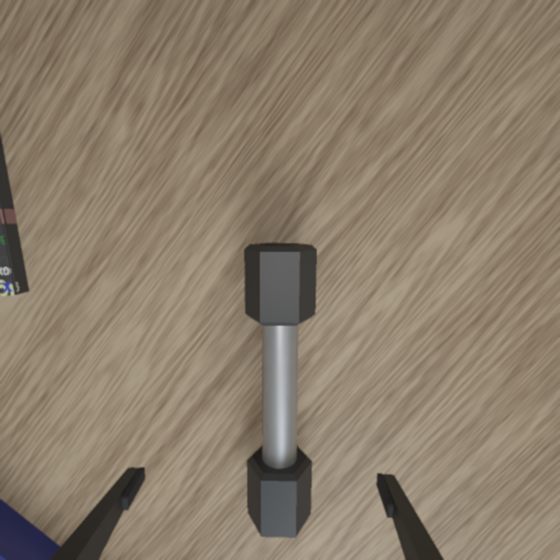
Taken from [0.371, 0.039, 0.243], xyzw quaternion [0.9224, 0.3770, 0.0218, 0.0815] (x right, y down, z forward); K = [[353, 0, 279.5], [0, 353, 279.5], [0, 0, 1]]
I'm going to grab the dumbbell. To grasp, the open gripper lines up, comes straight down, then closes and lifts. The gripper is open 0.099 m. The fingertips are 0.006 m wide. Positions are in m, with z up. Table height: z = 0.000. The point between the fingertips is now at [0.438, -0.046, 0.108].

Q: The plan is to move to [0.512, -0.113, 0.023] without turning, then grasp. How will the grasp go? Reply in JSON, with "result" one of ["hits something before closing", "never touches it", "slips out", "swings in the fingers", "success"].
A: {"result": "slips out"}

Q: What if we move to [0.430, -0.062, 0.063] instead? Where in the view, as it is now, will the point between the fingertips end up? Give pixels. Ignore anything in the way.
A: [235, 428]

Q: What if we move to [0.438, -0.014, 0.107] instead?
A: [313, 426]
